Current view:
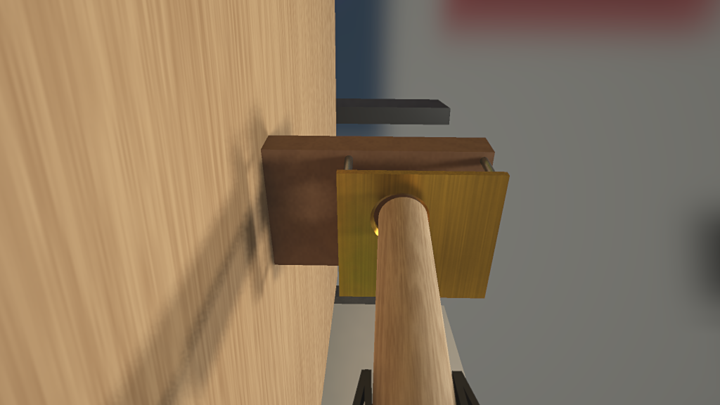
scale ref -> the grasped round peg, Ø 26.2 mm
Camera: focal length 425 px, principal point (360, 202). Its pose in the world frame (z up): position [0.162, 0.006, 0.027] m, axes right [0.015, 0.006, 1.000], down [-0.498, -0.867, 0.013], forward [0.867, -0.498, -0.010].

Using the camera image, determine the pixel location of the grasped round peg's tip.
(402, 218)
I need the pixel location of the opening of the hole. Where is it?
(399, 218)
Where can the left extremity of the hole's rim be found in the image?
(374, 222)
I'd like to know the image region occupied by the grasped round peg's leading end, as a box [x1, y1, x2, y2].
[378, 197, 427, 238]
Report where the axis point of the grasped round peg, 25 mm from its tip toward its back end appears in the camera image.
(404, 245)
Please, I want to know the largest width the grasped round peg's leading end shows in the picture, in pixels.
49
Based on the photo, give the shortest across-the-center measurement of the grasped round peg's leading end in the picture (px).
41
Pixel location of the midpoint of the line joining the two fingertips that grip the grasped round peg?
(411, 378)
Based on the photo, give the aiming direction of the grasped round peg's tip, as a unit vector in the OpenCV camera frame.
[0.06, -0.50, 0.86]
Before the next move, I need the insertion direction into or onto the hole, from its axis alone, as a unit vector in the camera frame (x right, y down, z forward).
[0.02, -0.50, 0.86]
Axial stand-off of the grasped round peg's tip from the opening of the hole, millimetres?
9 mm
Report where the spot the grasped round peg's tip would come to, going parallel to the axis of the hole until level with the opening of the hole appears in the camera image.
(401, 210)
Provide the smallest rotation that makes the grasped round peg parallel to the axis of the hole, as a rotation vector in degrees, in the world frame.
[0, 2, 0]
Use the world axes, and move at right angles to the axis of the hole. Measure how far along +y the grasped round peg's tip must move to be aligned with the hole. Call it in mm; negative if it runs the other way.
-6
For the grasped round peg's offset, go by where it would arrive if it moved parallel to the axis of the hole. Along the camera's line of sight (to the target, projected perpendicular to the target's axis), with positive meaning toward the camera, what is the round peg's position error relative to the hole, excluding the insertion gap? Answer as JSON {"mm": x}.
{"mm": 6}
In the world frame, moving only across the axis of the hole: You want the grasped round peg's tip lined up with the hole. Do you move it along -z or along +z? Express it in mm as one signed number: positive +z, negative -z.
-1
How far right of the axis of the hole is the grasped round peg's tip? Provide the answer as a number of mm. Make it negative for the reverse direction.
2
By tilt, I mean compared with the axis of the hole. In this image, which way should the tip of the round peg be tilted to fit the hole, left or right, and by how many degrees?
Left, 2.3 degrees
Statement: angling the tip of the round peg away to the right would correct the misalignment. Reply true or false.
false
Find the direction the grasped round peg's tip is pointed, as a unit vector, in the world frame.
[1.00, 0.01, 0.04]
